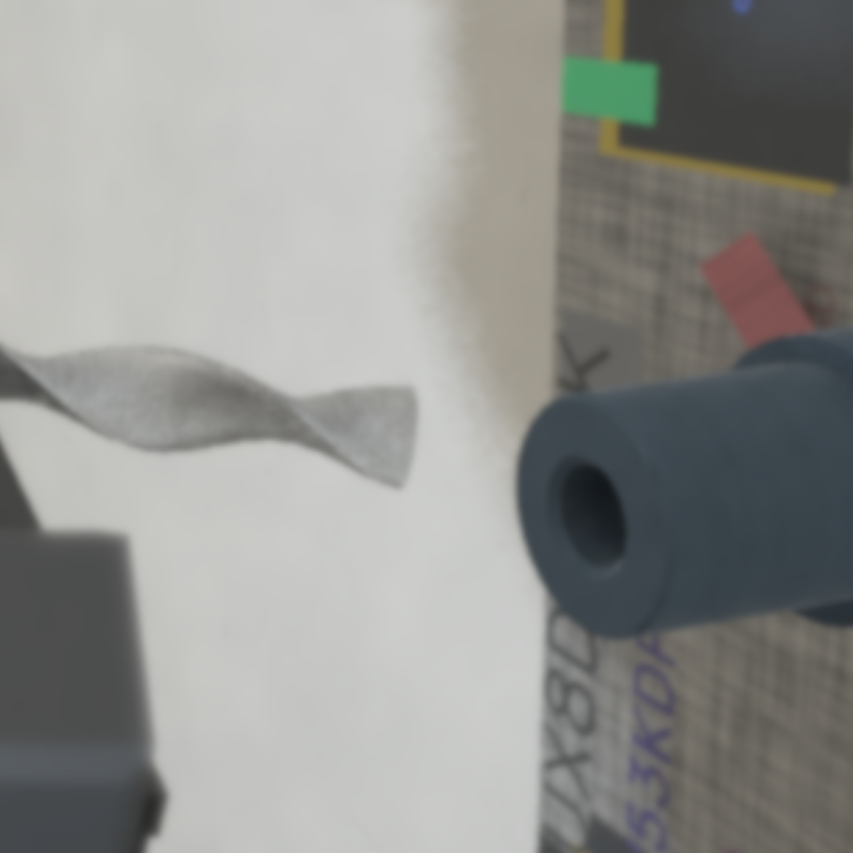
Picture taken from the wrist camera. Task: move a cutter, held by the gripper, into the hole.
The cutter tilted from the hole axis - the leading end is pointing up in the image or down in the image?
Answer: Down
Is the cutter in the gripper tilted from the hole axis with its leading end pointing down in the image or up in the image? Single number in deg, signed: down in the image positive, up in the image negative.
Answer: +17
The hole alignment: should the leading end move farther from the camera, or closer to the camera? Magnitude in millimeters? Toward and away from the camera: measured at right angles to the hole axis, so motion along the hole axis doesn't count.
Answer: Farther, 11.0 mm
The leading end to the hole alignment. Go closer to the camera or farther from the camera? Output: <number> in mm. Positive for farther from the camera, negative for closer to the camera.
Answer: +11.0
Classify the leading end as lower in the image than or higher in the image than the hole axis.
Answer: Higher
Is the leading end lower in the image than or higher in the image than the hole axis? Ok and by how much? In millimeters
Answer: Higher, 6.9 mm
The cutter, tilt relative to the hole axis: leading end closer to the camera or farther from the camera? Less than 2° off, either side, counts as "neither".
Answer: Closer
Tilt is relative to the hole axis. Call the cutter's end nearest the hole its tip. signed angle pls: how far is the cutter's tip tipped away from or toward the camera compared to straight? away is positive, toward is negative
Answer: -5°
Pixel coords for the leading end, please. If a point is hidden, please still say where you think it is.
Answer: (406, 437)
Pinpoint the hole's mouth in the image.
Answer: (585, 517)
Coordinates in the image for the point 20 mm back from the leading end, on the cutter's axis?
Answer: (91, 388)
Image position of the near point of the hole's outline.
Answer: (618, 514)
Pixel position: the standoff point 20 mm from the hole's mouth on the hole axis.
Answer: (324, 560)
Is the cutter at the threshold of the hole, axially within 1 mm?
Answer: No
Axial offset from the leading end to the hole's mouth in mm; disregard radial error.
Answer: 18.3 mm
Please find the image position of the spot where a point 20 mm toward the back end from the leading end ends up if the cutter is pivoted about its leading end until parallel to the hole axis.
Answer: (101, 482)
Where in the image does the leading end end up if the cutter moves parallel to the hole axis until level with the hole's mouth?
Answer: (664, 399)
